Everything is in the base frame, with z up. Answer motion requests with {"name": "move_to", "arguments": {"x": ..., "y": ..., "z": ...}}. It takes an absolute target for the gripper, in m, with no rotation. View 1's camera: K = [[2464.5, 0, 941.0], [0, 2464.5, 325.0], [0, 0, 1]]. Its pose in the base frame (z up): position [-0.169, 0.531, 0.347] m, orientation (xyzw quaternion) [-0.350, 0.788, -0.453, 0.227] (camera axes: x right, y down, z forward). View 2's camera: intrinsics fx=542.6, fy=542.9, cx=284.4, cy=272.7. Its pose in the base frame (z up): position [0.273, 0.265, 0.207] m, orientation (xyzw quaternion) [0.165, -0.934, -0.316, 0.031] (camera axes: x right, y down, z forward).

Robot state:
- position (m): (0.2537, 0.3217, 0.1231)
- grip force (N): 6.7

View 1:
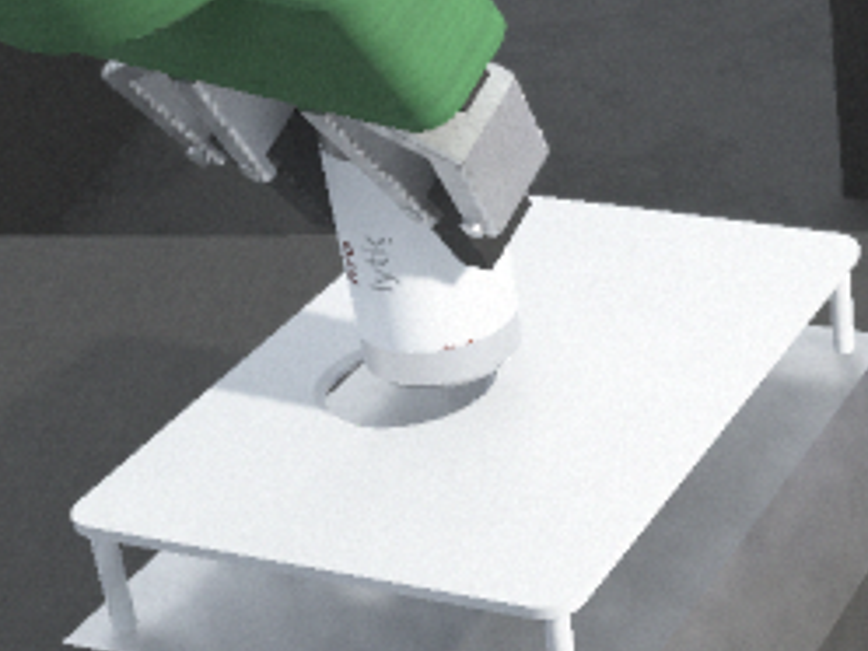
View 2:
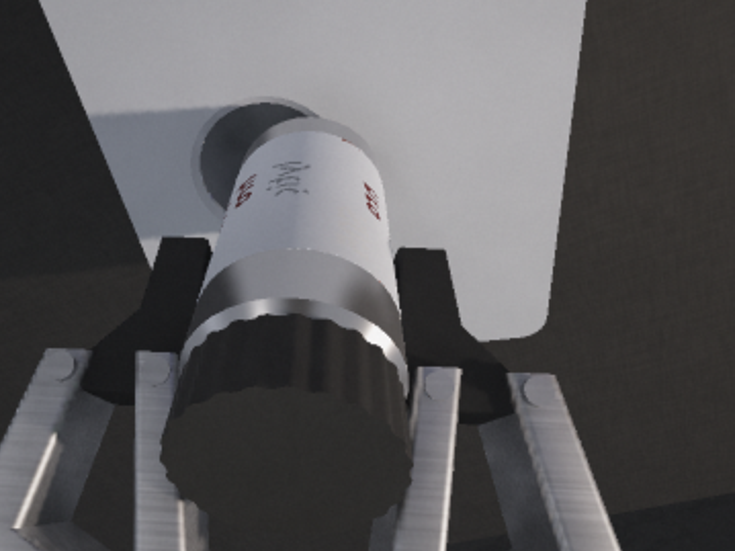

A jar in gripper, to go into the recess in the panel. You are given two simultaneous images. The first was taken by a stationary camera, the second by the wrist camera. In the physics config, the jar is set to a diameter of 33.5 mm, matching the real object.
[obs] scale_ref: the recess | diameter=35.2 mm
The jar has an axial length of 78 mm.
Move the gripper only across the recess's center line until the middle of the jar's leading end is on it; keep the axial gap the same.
{"name": "move_to", "arguments": {"x": 0.2634, "y": 0.3271, "z": 0.1231}}
